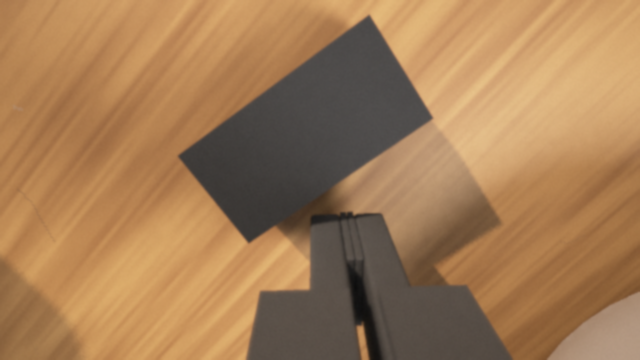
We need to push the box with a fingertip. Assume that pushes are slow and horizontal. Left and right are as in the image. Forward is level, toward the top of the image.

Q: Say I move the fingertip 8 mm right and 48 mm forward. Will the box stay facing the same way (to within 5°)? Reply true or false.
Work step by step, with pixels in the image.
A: The push goes from (346, 241) to (373, 102).
In the image, it goes mostly up.
The center of mass is at (305, 131).
The push's line passes right of the center of mass.
Pushing up, right of the center of mass, turns it counterclockwise.
Answer: false

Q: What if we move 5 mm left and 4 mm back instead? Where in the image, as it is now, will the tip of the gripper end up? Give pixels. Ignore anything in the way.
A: (330, 252)
